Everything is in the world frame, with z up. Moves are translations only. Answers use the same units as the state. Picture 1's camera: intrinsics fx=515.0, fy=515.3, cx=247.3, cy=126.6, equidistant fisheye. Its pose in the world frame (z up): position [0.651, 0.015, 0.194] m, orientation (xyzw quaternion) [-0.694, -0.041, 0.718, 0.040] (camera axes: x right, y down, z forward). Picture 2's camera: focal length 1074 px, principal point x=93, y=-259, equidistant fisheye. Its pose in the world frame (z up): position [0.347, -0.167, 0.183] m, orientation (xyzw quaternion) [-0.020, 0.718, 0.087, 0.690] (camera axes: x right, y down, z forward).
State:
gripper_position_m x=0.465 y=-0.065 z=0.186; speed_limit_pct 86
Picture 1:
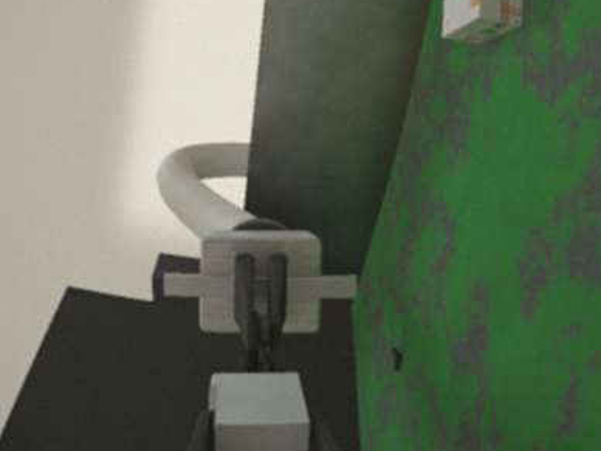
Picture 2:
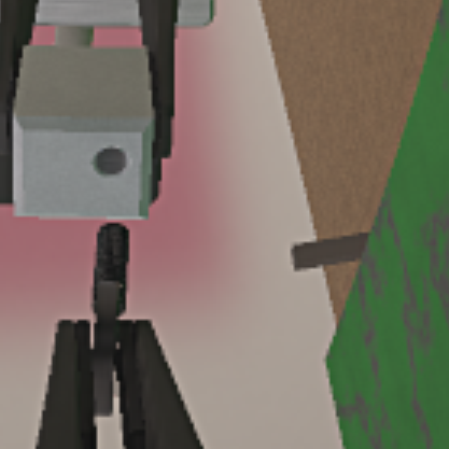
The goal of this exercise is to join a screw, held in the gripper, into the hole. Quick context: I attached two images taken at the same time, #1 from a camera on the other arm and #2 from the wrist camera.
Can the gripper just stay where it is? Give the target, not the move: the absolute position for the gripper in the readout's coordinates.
x=0.465 y=-0.065 z=0.186

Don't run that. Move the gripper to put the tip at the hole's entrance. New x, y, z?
x=0.486 y=-0.065 z=0.185

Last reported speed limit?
86%
